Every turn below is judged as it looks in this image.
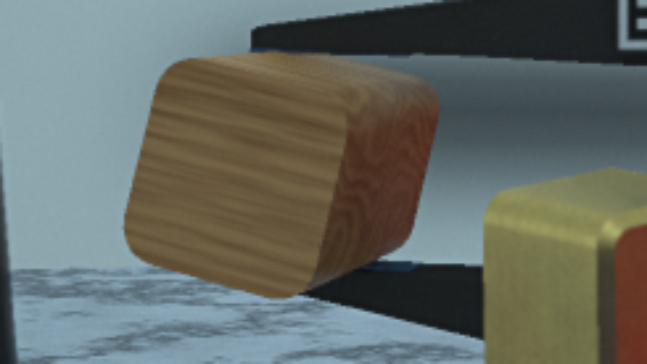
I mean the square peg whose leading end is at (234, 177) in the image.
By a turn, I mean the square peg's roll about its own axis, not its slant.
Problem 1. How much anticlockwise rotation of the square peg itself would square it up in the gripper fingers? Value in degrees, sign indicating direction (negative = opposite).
+13
